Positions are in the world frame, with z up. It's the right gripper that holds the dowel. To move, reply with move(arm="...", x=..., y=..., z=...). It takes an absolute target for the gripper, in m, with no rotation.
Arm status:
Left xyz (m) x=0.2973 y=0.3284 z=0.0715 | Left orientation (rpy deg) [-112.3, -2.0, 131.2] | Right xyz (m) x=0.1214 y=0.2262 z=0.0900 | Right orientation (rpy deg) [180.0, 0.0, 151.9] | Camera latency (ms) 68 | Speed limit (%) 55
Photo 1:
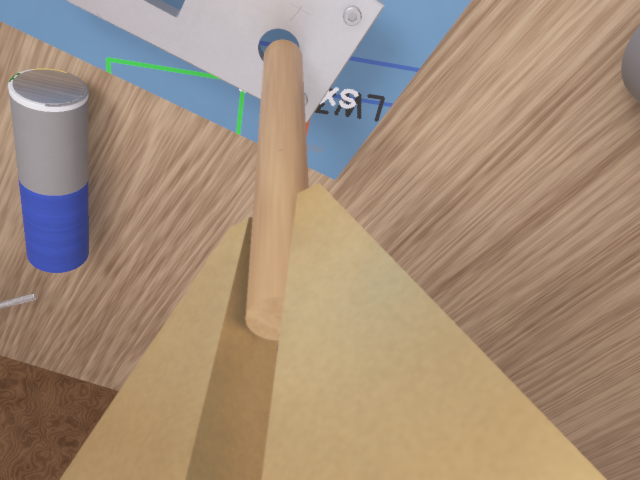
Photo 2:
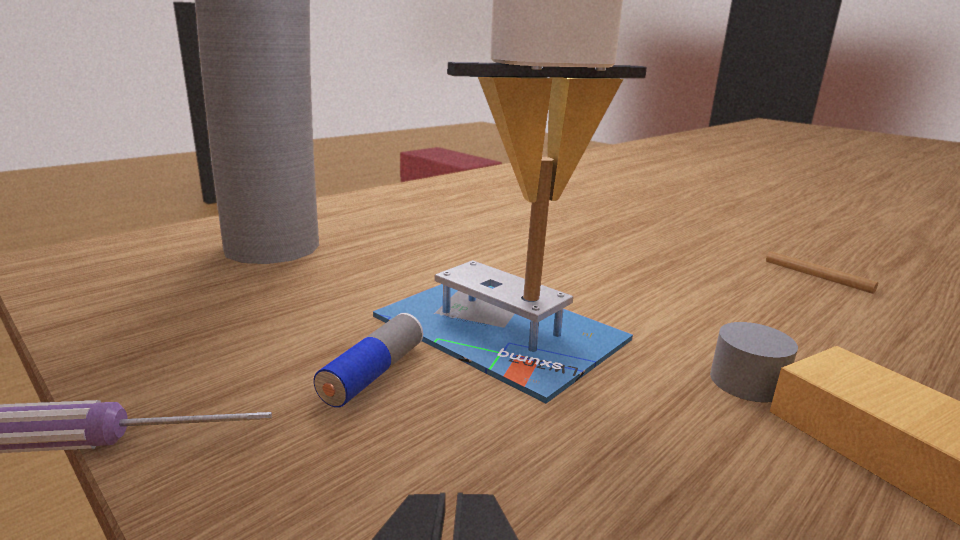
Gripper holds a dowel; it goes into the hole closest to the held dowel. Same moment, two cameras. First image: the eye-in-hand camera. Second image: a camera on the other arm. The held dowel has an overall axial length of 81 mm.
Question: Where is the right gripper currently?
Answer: x=0.1214 y=0.2262 z=0.0900

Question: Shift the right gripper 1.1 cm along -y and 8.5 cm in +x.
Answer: move(arm="right", x=0.2064, y=0.2152, z=0.0900)

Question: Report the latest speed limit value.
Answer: 55%
